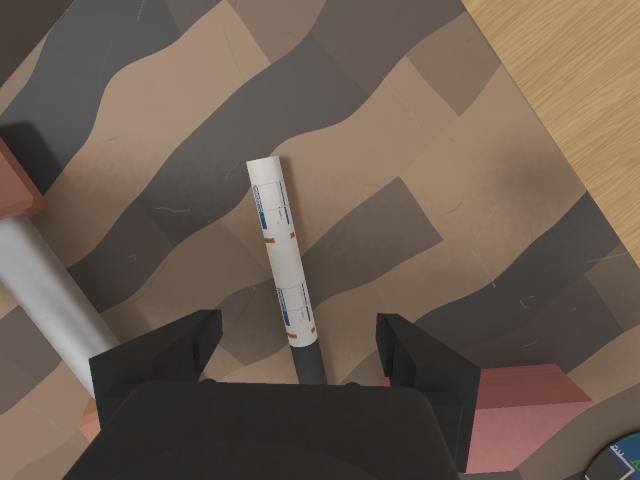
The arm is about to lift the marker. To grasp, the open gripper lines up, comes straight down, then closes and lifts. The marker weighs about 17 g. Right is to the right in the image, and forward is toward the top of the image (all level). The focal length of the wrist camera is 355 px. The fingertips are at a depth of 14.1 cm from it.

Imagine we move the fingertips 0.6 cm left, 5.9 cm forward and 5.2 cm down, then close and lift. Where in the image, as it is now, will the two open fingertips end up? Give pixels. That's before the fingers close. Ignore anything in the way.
(232, 163) and (355, 165)

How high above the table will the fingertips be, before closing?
0.6 cm

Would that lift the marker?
Yes.
